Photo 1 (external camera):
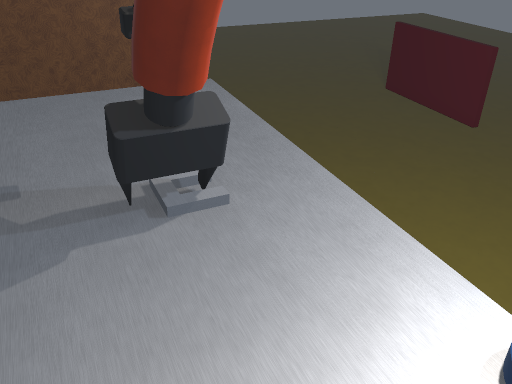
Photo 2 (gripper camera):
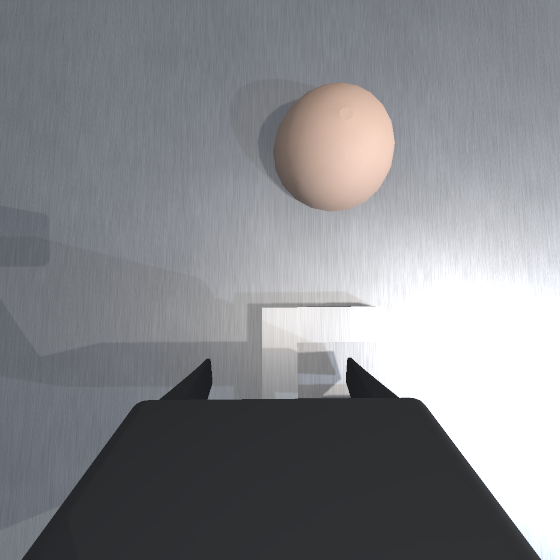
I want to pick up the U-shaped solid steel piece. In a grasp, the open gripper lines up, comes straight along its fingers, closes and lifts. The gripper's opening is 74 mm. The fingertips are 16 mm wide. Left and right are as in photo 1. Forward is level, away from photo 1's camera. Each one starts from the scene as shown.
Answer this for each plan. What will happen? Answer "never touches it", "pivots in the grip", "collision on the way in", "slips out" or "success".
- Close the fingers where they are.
success
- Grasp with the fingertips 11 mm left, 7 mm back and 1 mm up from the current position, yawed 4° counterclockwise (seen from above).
success
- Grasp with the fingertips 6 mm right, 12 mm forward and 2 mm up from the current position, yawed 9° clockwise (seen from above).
success
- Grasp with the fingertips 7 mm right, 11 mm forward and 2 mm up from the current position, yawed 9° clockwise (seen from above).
success
